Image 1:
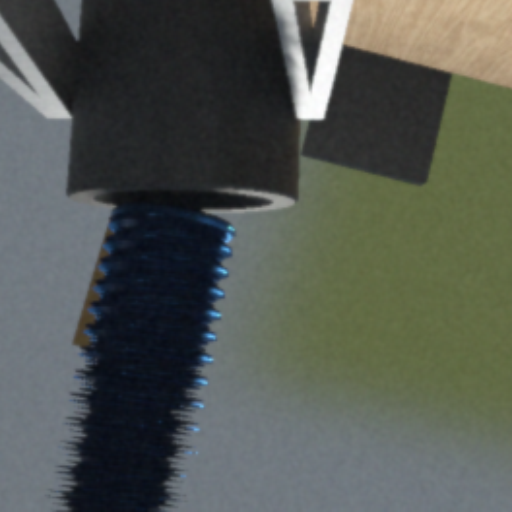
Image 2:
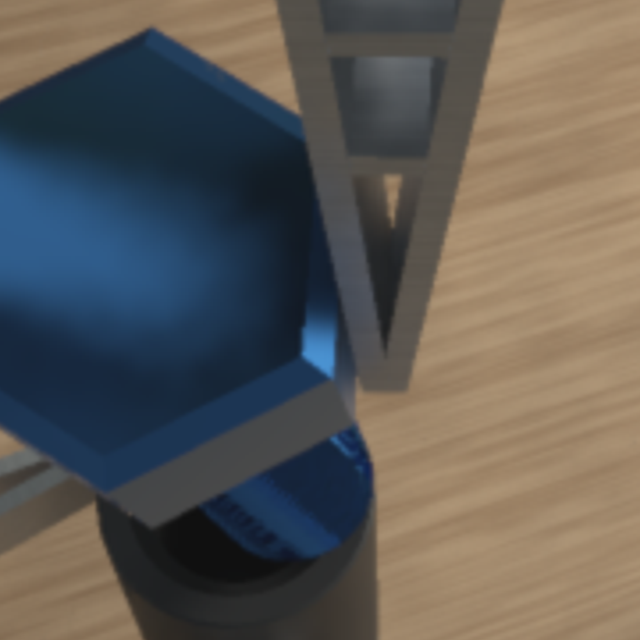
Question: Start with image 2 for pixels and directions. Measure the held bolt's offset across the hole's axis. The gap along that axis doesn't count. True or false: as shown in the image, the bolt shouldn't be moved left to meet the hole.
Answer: False
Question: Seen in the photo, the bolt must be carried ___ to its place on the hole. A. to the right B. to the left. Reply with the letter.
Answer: B
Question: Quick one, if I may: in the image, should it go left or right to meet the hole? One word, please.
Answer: left
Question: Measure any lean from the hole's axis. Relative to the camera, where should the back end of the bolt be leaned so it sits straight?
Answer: Away from the camera
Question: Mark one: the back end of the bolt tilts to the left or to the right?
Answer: left
